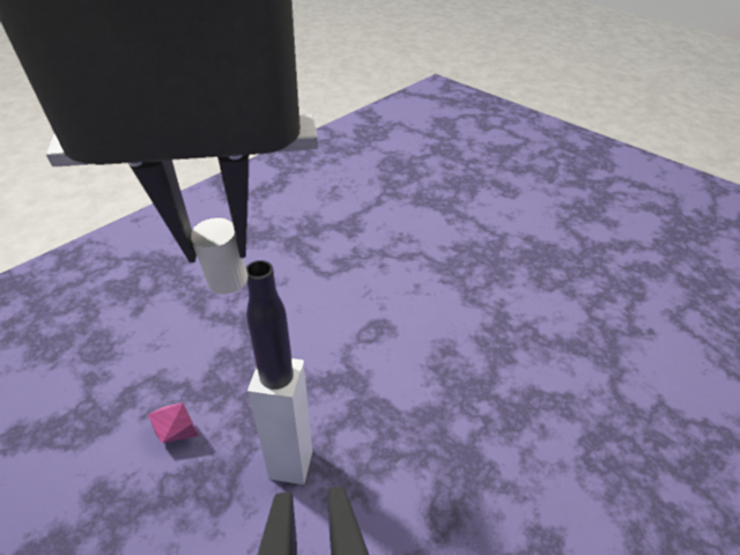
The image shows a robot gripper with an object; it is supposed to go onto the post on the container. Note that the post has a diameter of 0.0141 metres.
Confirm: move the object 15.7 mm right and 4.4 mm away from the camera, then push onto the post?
Not yet. Swing the object's top 3 degrees right and 2 degrees away from the camera, pivoting on its leading end. Then make that move, and push it straight on.
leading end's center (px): (227, 279)
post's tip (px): (258, 269)
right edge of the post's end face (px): (272, 266)
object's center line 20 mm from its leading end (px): (218, 249)
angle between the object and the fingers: 4 degrees
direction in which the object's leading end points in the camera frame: [0.02, 0.69, 0.73]
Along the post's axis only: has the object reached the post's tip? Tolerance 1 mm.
yes
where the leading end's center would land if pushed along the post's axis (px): (228, 280)
